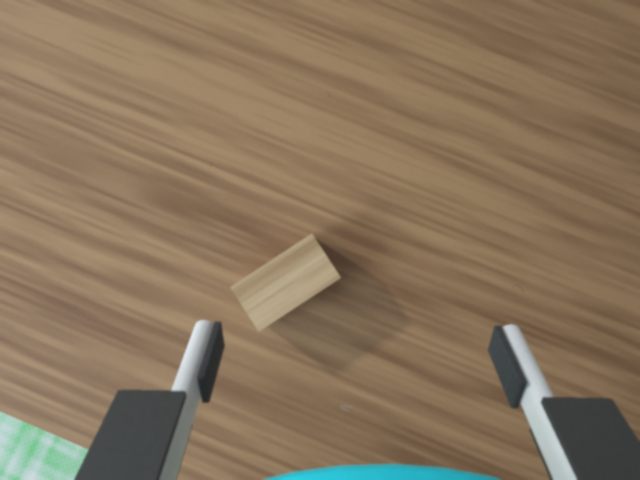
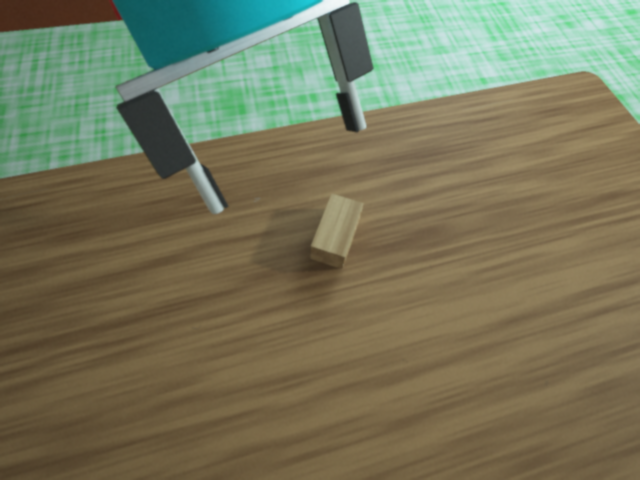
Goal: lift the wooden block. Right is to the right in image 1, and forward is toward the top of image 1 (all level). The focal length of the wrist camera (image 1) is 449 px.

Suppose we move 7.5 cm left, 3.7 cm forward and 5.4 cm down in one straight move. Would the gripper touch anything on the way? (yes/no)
no
